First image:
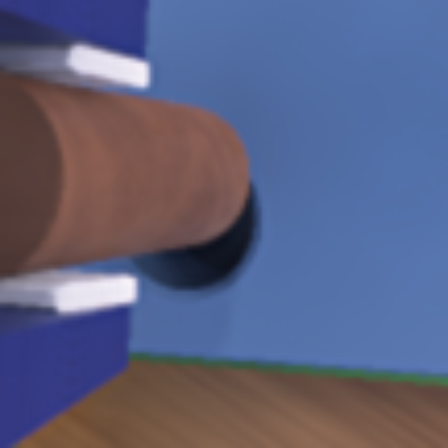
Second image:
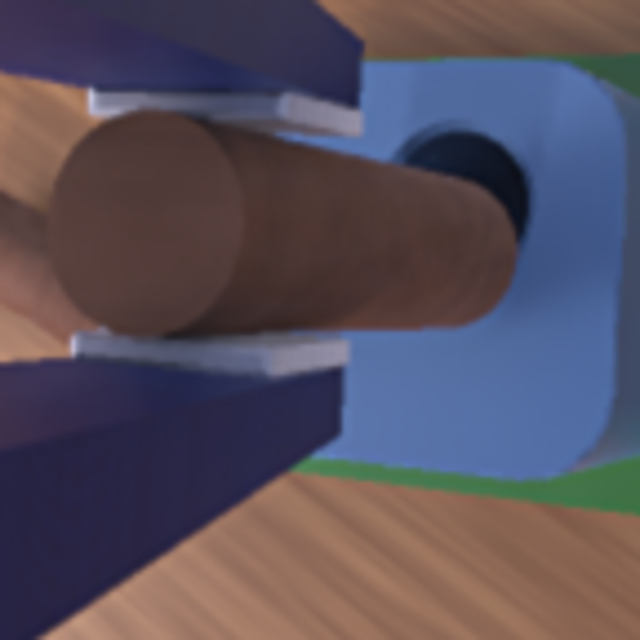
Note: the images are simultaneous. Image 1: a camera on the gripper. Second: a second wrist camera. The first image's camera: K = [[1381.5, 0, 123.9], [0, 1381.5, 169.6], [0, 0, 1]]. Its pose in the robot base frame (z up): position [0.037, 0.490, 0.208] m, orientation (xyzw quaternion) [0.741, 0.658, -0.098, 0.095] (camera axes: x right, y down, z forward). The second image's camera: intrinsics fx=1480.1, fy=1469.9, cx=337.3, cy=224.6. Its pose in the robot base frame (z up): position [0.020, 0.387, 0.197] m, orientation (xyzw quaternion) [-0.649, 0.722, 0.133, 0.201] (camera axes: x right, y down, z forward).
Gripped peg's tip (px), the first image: (181, 175)
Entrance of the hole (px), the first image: (183, 221)
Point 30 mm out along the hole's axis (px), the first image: (115, 235)
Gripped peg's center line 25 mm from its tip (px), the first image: (114, 175)
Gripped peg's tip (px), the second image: (444, 253)
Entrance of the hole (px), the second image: (453, 204)
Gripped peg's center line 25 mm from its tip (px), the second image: (351, 243)
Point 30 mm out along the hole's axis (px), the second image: (329, 178)
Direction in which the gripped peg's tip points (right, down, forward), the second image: [0.42, 0.05, 0.90]
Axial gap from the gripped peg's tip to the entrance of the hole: 1.9 mm
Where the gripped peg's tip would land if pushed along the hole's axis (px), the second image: (451, 254)
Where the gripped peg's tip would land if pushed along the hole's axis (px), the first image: (184, 175)

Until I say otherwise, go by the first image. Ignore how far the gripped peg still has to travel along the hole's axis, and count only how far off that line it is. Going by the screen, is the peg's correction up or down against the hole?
The correction is down on the screen.

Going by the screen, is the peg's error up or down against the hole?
The error is up on the screen.

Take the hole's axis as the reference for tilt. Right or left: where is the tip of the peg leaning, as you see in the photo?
right

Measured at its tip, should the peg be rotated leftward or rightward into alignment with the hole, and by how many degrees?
Leftward, 3°

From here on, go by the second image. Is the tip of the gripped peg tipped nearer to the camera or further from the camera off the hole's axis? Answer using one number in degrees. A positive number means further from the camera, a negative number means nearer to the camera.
3

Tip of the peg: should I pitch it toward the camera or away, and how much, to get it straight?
Toward, 3°
